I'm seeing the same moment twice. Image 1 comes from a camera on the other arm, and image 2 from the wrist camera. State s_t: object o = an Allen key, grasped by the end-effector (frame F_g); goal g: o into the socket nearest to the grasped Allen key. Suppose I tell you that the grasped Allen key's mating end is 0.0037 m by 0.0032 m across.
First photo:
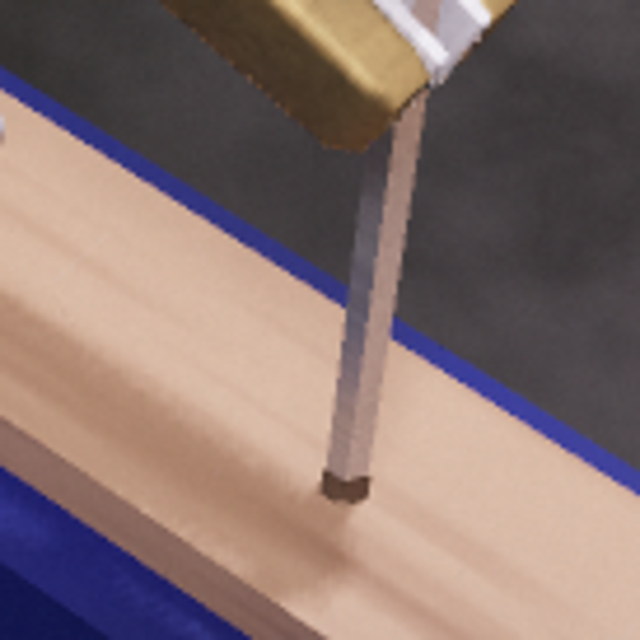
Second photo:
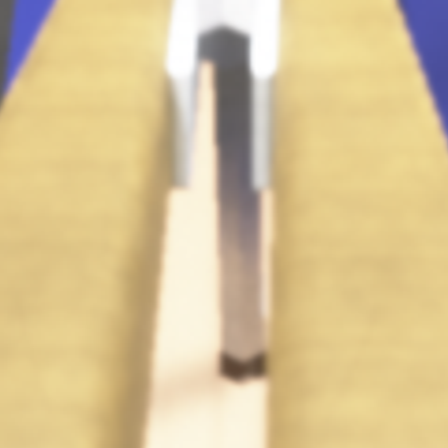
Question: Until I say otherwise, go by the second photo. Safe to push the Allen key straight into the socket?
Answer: Yes. It's lined up and straight, so guide it straight in.
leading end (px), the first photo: (348, 463)
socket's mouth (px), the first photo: (345, 485)
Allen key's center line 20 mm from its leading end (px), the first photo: (374, 277)
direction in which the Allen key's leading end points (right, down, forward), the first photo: [-0.06, 0.48, 0.87]
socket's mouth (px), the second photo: (243, 363)
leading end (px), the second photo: (242, 341)
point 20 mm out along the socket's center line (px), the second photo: (238, 190)
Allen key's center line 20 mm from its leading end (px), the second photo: (238, 165)
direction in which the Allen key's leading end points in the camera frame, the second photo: [0.00, 0.71, 0.70]
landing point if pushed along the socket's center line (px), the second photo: (243, 363)
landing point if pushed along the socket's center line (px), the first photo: (345, 485)
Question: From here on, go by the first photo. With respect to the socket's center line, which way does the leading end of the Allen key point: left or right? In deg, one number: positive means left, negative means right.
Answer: 0
